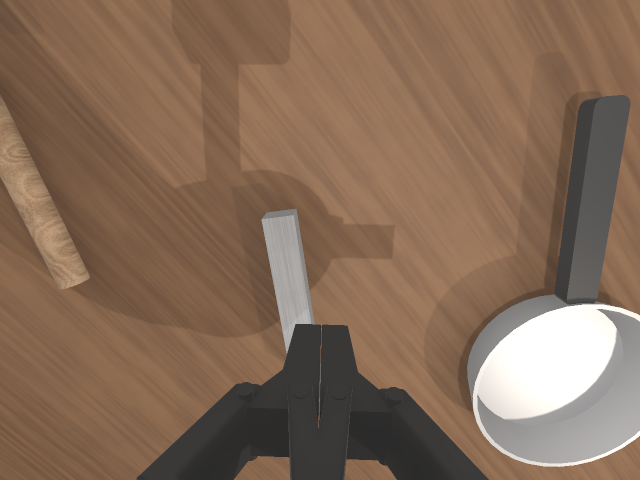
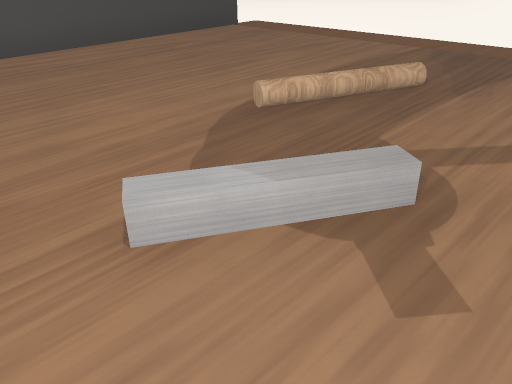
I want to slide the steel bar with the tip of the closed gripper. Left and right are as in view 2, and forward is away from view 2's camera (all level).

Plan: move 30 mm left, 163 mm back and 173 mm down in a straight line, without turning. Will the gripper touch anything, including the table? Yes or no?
Yes
